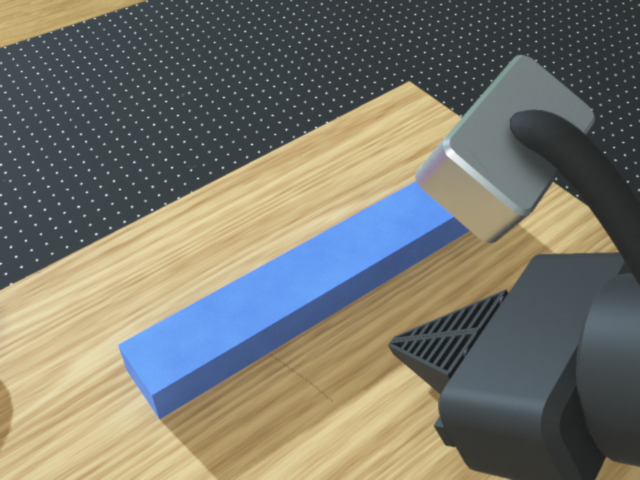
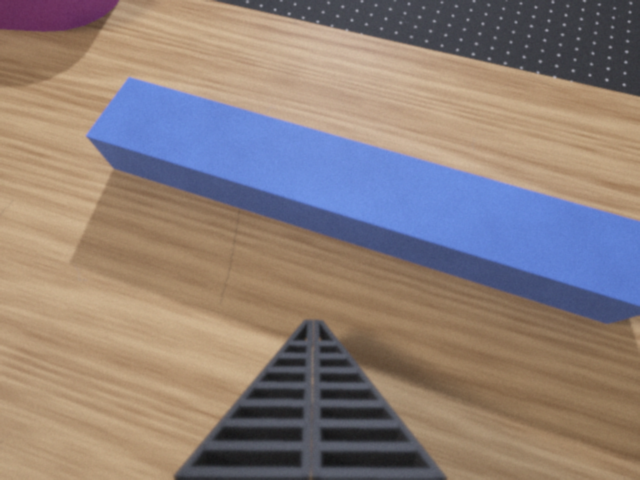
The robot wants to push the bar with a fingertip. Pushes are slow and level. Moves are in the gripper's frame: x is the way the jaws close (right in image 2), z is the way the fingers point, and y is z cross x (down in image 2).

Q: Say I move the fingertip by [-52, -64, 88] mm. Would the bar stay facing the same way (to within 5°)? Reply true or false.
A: false

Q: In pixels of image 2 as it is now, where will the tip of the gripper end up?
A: [206, 93]

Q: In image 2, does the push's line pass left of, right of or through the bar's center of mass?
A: Left of it

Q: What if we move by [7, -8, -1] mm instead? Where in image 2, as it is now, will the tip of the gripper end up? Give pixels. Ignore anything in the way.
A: [334, 310]

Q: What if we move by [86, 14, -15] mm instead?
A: [561, 389]

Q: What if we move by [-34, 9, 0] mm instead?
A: [221, 343]
